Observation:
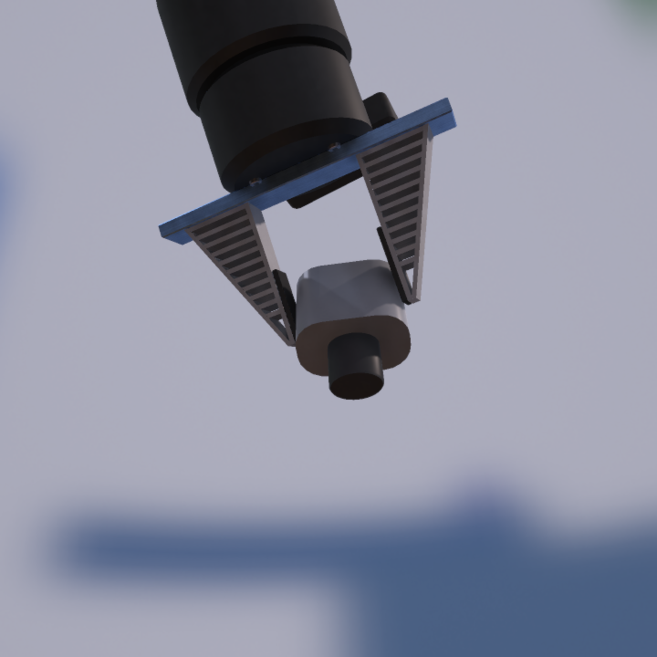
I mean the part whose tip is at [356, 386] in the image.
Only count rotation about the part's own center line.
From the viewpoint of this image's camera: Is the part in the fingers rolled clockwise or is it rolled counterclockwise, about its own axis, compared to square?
Clockwise

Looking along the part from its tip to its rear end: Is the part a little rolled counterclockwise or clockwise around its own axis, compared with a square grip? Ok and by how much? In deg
17° clockwise

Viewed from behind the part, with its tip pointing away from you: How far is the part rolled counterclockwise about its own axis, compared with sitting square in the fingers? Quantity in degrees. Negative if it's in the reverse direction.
+17
